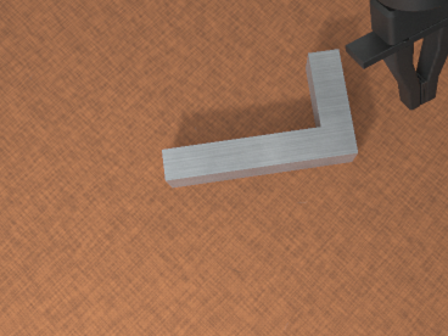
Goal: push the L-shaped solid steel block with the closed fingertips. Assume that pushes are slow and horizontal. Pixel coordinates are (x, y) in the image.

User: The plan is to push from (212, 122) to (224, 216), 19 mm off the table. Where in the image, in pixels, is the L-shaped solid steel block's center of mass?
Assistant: (280, 137)

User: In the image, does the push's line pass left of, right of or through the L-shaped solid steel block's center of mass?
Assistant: Left of it

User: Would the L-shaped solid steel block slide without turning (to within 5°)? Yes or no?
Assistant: No
